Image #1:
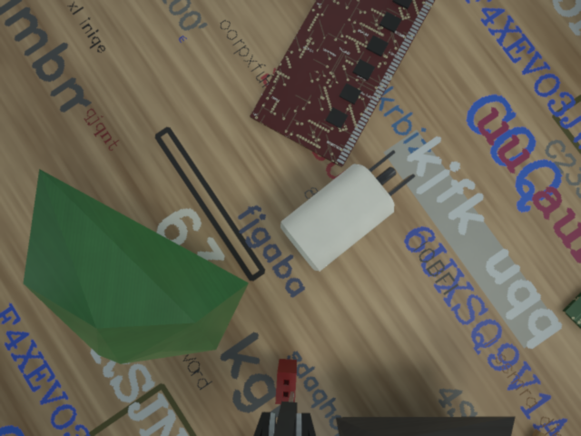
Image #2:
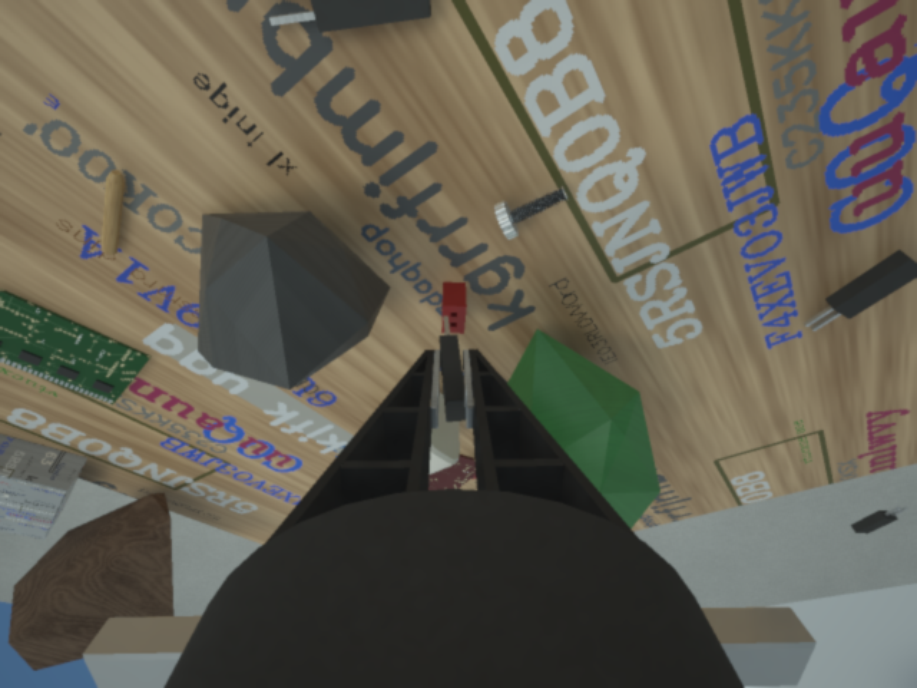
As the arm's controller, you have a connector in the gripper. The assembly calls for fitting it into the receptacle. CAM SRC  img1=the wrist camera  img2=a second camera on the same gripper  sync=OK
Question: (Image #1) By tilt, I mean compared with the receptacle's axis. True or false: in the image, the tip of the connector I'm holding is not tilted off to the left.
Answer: True
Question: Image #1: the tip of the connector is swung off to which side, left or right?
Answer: right
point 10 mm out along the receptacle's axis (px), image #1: (285, 401)
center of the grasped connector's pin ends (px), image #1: (292, 399)
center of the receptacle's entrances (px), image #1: (285, 388)
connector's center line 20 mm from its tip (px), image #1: (286, 431)
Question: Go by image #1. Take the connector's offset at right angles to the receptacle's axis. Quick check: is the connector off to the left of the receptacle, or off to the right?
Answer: It's off to the right.
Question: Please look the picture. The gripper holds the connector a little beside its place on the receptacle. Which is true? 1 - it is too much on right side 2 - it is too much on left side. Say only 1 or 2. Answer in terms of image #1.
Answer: 1
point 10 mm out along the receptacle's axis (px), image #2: (454, 339)
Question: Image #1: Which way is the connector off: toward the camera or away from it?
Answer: Away from the camera, 2 mm.
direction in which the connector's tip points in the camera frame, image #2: [-0.10, -0.72, 0.68]
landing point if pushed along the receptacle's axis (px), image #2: (445, 315)
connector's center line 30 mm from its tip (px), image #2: (453, 389)
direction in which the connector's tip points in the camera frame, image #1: [0.11, 0.06, 0.99]
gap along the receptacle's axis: 4 mm
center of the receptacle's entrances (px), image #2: (453, 320)
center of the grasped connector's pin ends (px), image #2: (445, 322)
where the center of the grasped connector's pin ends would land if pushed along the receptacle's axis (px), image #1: (292, 394)
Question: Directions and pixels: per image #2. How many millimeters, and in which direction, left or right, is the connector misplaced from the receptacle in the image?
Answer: 3 mm, left
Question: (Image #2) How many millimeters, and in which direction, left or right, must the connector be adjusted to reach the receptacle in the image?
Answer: 3 mm, right
